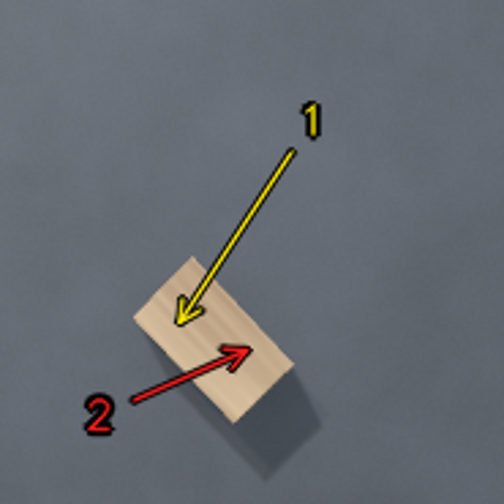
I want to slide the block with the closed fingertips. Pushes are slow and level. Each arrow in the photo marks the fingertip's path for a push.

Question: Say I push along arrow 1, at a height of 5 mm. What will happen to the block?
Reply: It slides, and turns counterclockwise by about 45° (seen from above).

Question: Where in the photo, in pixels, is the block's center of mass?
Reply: (214, 343)

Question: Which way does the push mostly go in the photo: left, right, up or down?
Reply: down
